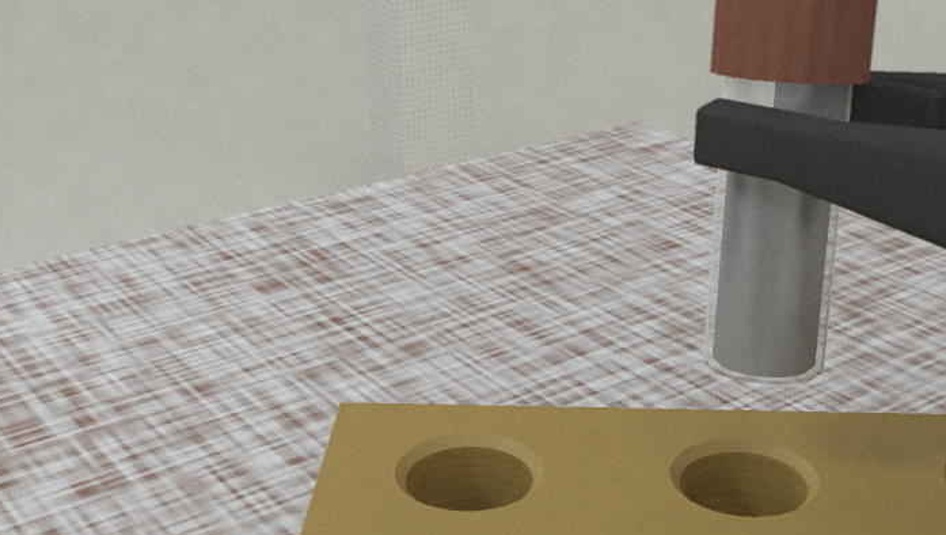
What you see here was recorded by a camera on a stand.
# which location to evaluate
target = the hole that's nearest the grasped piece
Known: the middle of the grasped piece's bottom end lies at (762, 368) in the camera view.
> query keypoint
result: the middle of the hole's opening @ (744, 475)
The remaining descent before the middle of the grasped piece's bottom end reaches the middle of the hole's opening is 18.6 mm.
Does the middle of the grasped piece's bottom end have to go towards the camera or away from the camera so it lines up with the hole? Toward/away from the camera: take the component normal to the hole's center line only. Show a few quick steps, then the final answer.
Tip at (762, 368), hole at (744, 475)
Gap along the axis ≈ 18.6 mm
Pushed straight in, it lands at (754, 460)
Its miss has a component of 16.9 px away from the camera
Scale that way ≈ 2.88 px/mm
Offset = 16.9 / 2.88 = 5.9 mm
So: towards
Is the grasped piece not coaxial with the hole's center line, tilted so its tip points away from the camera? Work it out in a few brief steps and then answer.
If it were straight, the grasped piece would be seen about 63° from end-on
It's seen about 74° from end-on
Its back end leans 74 - 63 = 11° away from the camera, so its tip points towards the camera
So: no
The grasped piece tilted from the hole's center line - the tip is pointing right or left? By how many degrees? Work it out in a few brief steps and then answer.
Tip at (762, 368)
50 mm back along its center line: (788, 79)
If it were straight, that would be at (786, 89)
The difference has a component of 1.0 px right
At about 6.22 px/mm, that's 1.0 / 6.22 = 0.2 mm
Its back end leans asin(0.2 / 50) = 0° that way
So: 0 degrees
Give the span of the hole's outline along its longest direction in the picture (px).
129 px
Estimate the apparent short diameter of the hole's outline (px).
66 px
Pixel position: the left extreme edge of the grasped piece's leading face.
(708, 363)
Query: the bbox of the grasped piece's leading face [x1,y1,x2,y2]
[708, 353, 817, 384]
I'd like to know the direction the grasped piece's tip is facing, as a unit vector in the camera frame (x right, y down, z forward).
[-0.05, 0.96, 0.26]
